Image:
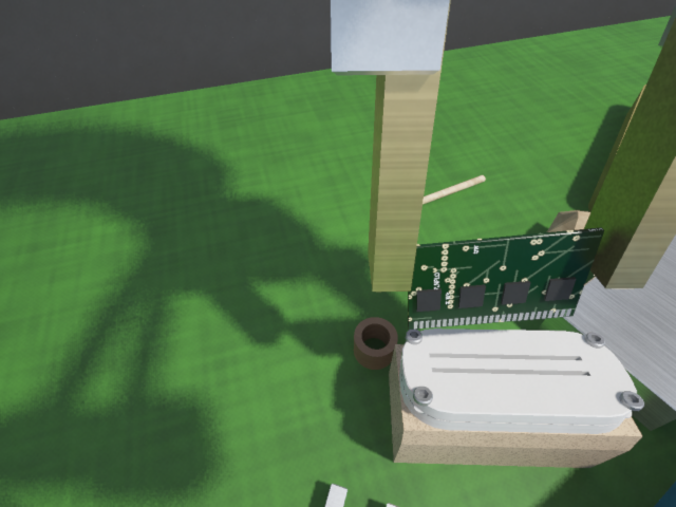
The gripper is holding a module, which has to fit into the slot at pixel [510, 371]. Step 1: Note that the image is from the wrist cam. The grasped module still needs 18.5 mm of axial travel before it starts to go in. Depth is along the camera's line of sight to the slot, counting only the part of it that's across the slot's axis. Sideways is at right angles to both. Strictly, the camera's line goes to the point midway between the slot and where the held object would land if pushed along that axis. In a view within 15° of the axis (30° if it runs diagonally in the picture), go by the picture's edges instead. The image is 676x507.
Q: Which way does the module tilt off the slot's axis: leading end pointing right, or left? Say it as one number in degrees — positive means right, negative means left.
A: 5.1
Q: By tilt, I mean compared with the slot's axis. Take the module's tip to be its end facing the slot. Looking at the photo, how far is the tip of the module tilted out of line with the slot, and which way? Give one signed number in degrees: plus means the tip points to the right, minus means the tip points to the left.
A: 5.1°
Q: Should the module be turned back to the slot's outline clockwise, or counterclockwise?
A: clockwise
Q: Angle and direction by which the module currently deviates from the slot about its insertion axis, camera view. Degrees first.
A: 2.4° counterclockwise
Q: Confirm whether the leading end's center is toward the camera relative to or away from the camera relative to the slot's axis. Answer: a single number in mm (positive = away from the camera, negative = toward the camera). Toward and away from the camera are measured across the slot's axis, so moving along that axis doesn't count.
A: 1.2
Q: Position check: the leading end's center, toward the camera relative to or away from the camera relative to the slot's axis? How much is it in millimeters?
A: 1.2 mm away
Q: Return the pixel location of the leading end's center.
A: x=489, y=321
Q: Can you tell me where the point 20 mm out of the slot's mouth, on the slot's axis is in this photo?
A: x=526, y=335
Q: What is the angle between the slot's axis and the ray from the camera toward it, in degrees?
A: 40.8
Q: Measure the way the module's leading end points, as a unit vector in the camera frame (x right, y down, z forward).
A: [0.11, 0.79, 0.61]
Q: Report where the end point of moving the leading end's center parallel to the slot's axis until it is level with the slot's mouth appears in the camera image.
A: x=477, y=354
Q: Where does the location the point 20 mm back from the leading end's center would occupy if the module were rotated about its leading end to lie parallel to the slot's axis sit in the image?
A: x=503, y=279
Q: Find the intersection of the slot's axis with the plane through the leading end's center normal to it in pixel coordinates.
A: x=524, y=338
